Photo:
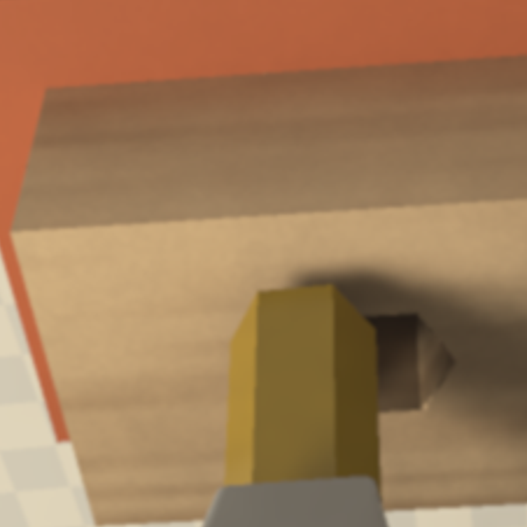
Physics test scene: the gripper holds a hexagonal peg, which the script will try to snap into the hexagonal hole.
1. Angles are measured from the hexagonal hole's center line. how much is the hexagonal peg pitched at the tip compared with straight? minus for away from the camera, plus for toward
+4.8°

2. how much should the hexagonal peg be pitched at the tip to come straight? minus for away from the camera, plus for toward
-4.8°

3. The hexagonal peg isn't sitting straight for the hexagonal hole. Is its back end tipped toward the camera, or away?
Away

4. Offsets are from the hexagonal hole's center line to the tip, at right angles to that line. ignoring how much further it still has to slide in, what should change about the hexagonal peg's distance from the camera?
make it farther

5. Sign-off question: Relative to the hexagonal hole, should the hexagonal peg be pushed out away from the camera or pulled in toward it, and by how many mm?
Out away from the camera, 5.6 mm

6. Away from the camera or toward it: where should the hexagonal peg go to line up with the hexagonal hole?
Away from it

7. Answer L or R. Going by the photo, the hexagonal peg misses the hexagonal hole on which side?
L

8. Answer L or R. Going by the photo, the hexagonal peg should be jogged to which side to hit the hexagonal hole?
R
